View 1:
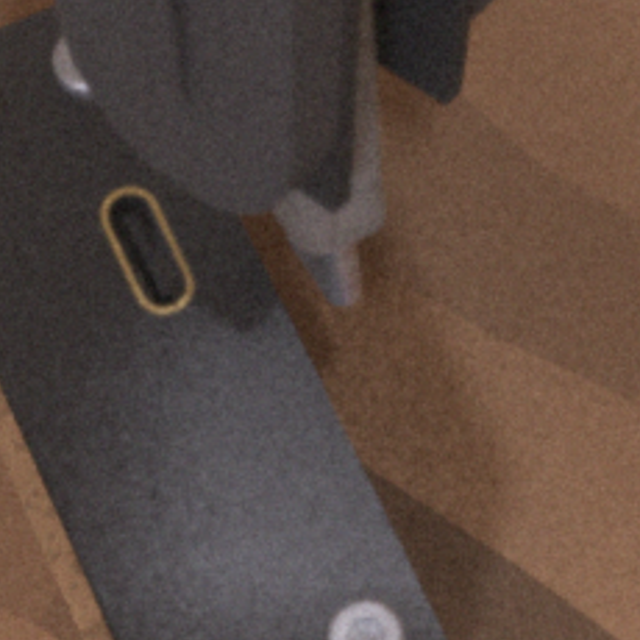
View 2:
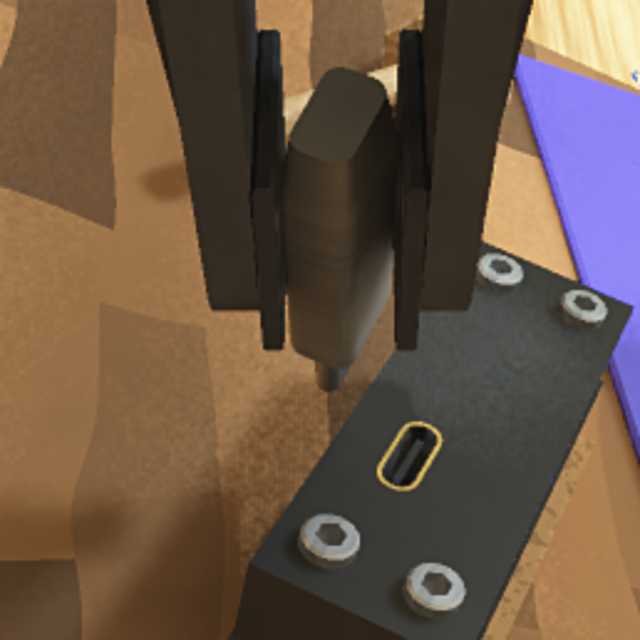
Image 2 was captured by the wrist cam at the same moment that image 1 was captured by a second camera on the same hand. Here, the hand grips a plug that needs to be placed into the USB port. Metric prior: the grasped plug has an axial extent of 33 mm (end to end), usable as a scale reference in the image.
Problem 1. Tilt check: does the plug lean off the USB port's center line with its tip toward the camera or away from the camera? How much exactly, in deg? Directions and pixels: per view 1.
toward, 21°
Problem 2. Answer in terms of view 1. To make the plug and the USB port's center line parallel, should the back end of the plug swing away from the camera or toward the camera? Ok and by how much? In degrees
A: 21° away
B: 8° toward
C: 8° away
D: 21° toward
D
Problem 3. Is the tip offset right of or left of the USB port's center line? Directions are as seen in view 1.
right
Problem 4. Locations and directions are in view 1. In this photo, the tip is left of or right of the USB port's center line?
right
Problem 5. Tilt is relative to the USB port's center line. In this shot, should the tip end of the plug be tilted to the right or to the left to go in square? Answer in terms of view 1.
It should be tilted to the left.
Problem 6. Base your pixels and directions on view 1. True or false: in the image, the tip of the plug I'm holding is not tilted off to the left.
True
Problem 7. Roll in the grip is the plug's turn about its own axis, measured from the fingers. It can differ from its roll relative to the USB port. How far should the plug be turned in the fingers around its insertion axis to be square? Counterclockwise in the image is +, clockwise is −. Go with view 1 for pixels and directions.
25°
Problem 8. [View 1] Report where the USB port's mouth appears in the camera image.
(146, 250)
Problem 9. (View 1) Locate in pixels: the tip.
(325, 267)
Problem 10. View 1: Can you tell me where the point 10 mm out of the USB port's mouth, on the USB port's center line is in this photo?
(136, 191)
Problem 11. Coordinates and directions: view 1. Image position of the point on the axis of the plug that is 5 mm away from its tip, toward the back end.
(318, 216)
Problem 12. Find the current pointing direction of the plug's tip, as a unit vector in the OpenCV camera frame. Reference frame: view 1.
[0.10, 0.55, 0.83]
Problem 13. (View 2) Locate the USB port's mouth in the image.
(410, 455)
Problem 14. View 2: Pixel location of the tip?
(341, 357)
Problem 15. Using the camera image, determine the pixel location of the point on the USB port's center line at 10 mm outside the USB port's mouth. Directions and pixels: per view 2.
(437, 375)
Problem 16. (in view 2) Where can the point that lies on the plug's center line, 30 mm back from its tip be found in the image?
(338, 146)
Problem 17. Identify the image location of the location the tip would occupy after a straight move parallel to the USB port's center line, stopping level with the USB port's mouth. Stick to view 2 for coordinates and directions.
(338, 369)
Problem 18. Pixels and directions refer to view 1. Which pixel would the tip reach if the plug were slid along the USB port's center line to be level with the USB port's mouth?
(324, 275)
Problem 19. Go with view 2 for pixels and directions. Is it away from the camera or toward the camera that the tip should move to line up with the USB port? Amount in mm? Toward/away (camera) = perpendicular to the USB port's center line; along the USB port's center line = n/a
toward, 8.9 mm
